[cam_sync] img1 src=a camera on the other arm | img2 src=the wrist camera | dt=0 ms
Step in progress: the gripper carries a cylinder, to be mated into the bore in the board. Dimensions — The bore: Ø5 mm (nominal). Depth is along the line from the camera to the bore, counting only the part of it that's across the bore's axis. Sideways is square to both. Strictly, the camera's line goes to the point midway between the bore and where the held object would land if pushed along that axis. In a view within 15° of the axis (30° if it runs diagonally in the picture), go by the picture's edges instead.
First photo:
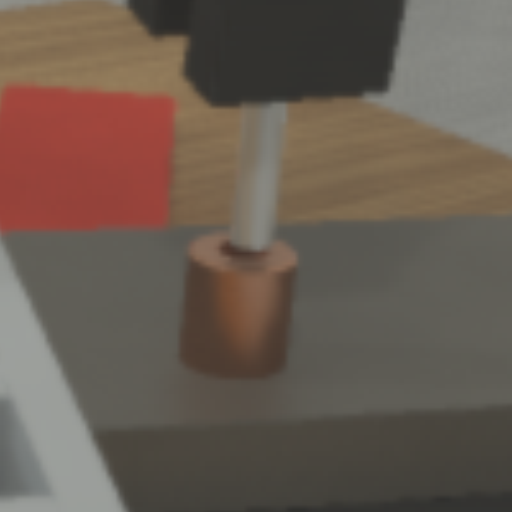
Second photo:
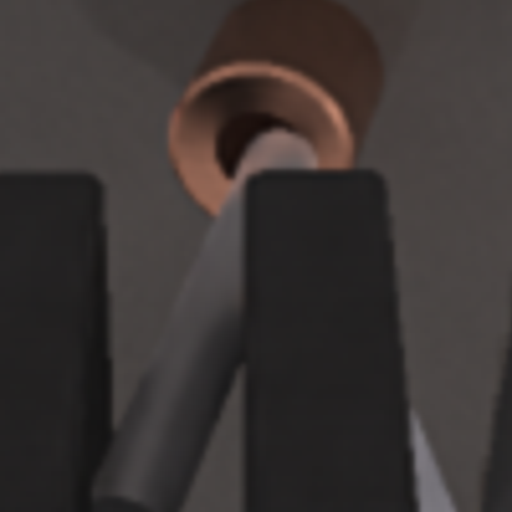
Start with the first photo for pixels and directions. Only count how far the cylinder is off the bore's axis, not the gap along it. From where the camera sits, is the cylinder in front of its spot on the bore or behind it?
in front
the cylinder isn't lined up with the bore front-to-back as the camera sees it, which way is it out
forward, toward the camera
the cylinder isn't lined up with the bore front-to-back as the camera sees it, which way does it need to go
back, away from the camera
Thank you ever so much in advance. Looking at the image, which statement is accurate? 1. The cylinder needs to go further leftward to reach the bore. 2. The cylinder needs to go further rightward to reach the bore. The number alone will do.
1
